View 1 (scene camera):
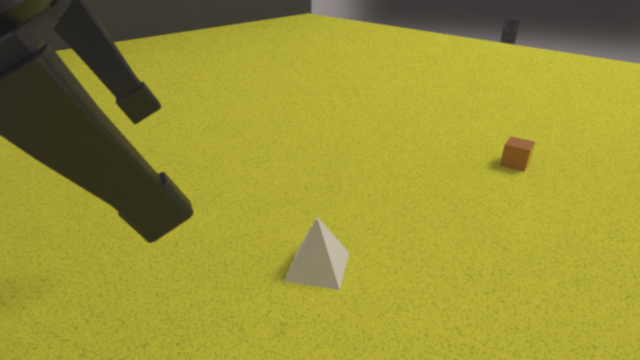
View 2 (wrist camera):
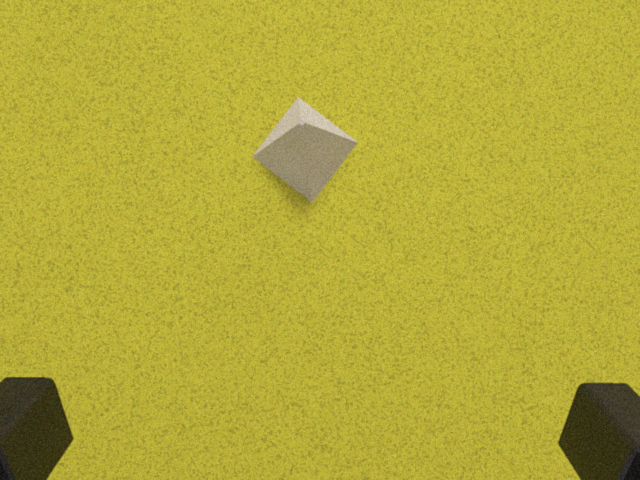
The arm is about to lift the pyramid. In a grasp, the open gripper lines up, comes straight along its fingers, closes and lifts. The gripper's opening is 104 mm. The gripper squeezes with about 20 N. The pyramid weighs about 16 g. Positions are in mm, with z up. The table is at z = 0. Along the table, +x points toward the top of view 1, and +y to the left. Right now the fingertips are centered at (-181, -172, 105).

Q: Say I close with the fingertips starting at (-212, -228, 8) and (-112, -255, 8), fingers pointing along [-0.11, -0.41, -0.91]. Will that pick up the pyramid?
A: Yes
